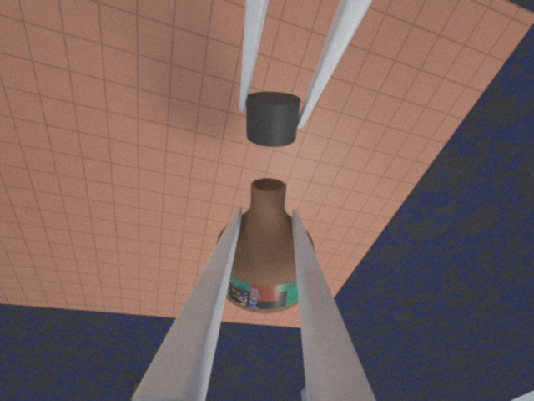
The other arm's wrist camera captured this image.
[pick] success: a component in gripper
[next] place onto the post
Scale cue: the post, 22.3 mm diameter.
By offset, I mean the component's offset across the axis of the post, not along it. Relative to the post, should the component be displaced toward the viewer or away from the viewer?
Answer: Away from the viewer

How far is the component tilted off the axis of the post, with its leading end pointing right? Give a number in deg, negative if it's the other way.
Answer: 0

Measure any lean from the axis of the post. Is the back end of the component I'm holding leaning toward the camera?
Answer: Yes.

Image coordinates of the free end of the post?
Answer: (268, 184)

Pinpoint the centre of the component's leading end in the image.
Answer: (271, 137)

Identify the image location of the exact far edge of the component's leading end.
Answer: (271, 128)

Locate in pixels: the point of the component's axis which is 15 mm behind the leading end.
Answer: (272, 109)

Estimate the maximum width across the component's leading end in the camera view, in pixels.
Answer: 49

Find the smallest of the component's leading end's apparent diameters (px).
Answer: 19

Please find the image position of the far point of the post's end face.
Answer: (269, 178)

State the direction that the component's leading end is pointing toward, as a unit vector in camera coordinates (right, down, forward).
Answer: [-0.04, 0.80, 0.59]

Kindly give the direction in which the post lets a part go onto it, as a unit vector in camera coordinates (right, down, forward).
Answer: [-0.04, 0.89, 0.45]

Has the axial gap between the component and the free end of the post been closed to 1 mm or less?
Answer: No

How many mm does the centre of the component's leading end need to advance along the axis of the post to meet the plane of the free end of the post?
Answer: 29.9 mm

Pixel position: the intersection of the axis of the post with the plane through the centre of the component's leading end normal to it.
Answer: (271, 135)

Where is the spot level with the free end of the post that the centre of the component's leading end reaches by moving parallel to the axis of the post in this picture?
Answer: (268, 186)

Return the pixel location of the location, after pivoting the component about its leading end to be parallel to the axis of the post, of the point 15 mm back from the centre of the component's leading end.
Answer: (272, 108)
